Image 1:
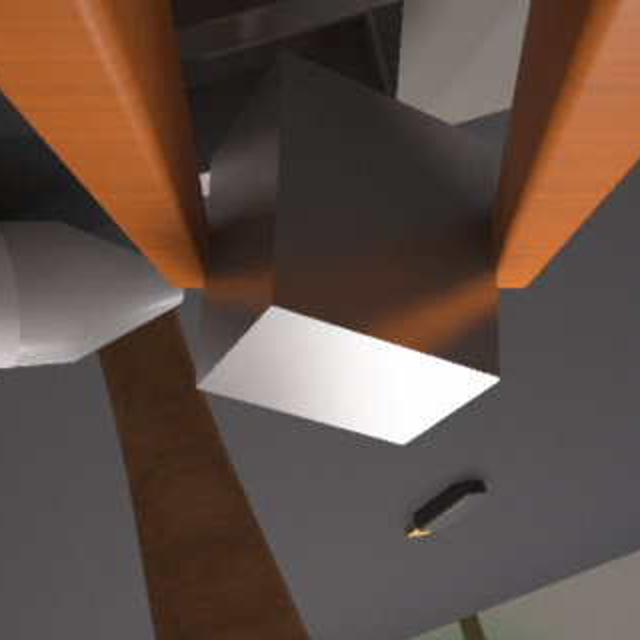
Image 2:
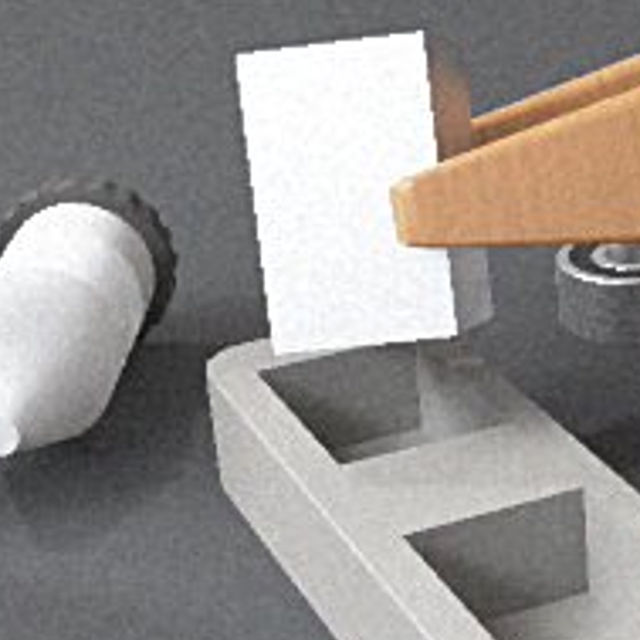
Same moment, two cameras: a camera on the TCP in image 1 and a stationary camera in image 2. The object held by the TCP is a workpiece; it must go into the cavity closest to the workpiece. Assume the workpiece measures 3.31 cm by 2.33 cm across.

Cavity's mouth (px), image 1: (286, 95)
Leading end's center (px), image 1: (350, 150)
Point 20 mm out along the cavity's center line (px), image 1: (328, 214)
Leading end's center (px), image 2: (389, 333)
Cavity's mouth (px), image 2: (379, 396)
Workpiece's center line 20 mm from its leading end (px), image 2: (371, 182)
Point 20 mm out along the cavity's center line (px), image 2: (365, 260)
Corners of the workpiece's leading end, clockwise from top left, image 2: (274, 354), (331, 332), (493, 315), (456, 335)
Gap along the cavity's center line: 11.5 mm
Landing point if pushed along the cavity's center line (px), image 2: (396, 411)
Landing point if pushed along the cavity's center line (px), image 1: (326, 83)
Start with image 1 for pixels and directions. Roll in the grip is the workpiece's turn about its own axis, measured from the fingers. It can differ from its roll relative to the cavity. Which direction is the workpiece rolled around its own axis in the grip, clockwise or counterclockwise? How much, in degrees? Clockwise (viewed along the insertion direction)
30° clockwise
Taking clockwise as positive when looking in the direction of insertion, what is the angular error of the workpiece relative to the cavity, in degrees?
31°
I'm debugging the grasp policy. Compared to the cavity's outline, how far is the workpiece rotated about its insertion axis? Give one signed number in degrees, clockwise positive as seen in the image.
31°
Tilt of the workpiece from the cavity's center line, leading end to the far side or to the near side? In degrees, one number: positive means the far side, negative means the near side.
9
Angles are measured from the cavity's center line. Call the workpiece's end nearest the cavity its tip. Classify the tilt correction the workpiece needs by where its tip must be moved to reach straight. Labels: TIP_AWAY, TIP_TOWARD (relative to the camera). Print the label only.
TIP_TOWARD
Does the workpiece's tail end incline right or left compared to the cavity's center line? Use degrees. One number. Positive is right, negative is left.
-18
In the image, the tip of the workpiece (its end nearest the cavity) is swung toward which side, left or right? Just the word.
right
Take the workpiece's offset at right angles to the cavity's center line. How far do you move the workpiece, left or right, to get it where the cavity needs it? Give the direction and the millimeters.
5.9 mm left
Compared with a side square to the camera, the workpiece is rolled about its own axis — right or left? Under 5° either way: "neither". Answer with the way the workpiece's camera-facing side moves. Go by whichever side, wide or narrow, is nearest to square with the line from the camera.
Right
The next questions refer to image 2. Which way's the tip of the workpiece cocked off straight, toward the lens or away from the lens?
Toward
